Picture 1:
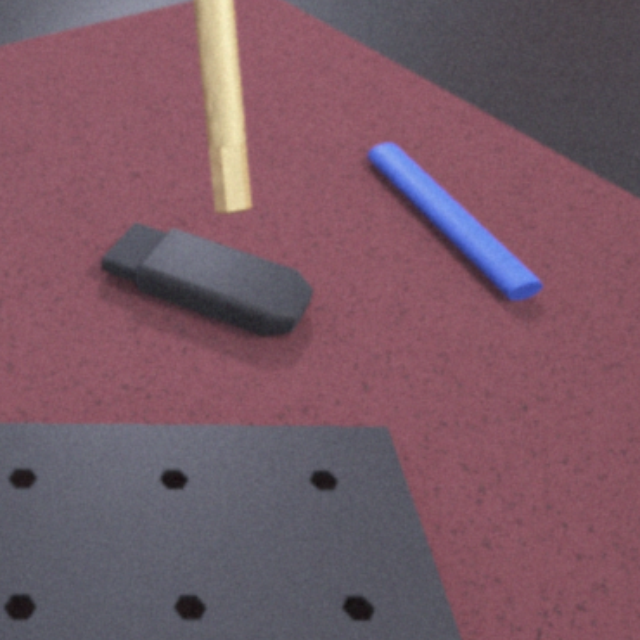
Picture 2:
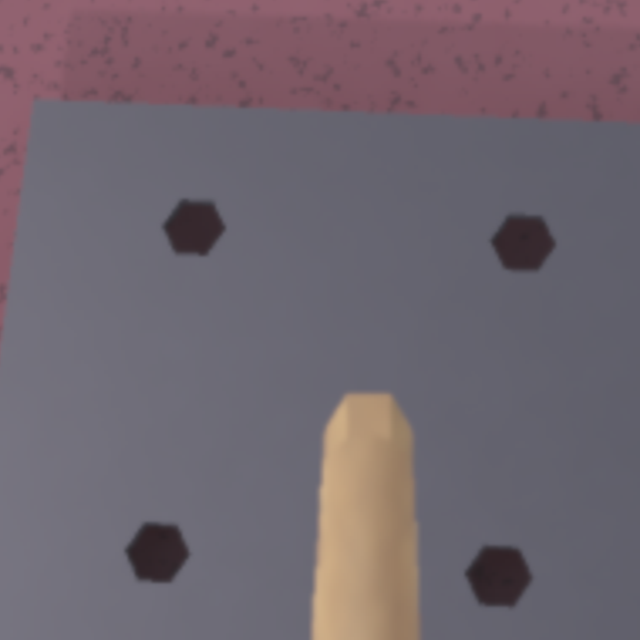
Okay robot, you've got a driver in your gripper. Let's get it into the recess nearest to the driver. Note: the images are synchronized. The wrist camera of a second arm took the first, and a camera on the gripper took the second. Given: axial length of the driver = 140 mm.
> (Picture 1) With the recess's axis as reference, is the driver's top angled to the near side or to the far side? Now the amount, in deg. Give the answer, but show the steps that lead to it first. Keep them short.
If it were straight, the driver would be seen about 57° from end-on
It's seen about 84° from end-on
Its top leans 84 - 57 = 27° to the far side, so its lower end points to the near side
Answer: 27° to the far side
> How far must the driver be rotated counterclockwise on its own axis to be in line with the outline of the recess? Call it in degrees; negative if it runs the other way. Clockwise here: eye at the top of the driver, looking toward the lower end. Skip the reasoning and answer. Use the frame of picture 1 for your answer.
-2
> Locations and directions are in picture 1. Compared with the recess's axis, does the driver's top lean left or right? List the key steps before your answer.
Lower end at [233, 211]
20 mm back along its center line: [220, 76]
If it were straight, that would be at [256, 89]
The difference has a component of 38.6 px left
At about 6.98 px/mm, that's 38.6 / 6.98 = 5.5 mm
Its top leans asin(5.5 / 20) = 16° that way, so its lower end points right
Answer: left
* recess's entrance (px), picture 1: [173, 479]
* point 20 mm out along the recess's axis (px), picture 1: [185, 411]
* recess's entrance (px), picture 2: [498, 575]
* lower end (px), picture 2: [368, 427]
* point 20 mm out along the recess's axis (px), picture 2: [473, 539]
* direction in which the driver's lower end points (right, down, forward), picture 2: [0.01, -0.19, 0.98]
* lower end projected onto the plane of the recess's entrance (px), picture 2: [477, 574]
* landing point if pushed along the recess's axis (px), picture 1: [183, 479]
